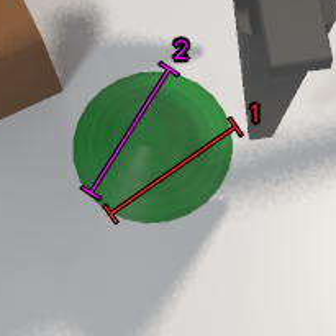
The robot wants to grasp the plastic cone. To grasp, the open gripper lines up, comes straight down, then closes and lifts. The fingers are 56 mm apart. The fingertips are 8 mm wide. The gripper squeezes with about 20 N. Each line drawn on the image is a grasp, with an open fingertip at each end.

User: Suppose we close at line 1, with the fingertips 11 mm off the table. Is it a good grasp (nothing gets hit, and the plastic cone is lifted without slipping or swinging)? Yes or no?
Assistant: No
